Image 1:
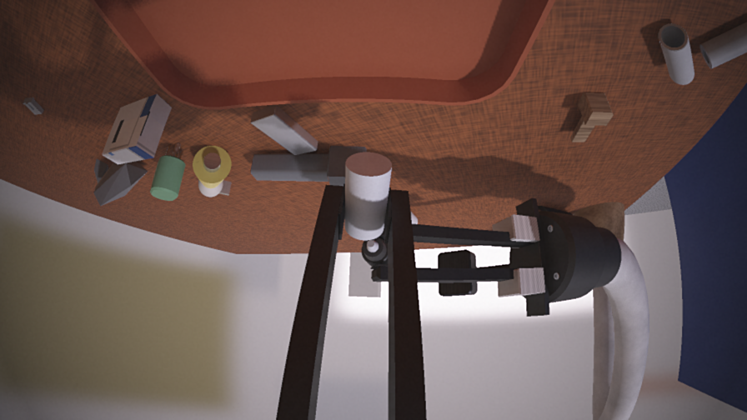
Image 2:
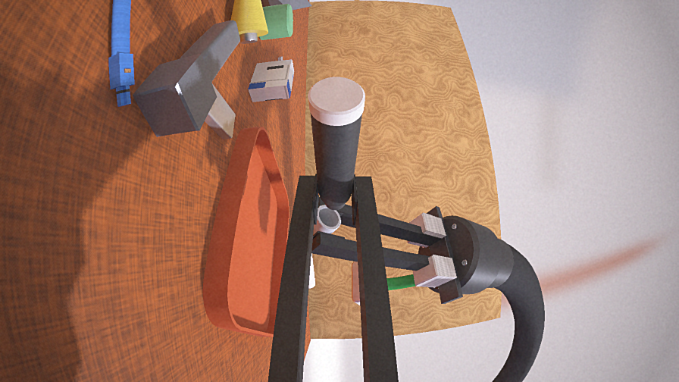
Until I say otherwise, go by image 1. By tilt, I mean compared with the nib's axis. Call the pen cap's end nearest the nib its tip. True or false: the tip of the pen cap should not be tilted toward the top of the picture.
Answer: False
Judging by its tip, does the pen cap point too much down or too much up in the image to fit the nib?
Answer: down
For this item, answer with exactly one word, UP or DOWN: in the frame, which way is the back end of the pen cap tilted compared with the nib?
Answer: UP
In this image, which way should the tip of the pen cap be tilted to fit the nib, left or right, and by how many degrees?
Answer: Right, 11 degrees
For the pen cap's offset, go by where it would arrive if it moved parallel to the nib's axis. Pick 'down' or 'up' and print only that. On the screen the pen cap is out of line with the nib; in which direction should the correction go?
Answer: down
